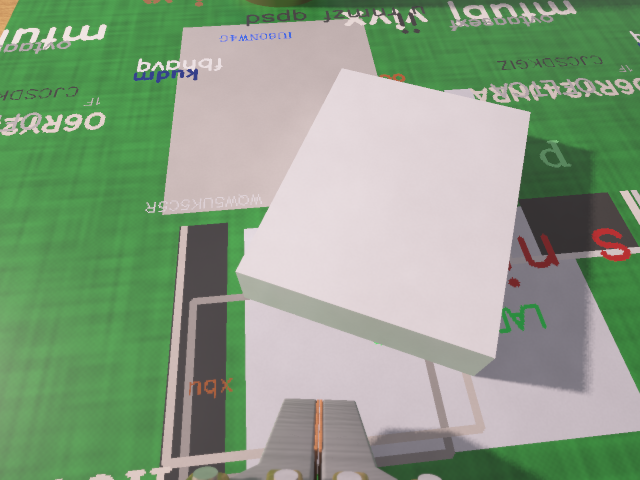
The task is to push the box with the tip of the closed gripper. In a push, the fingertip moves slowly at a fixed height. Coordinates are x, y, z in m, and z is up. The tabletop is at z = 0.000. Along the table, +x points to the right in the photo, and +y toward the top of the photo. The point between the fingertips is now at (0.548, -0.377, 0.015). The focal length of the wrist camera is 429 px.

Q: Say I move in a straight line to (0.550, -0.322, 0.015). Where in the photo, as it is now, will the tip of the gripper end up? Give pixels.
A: (325, 265)

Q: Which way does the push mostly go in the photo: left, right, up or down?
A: up

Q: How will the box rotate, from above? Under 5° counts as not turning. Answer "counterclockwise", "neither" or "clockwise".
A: clockwise
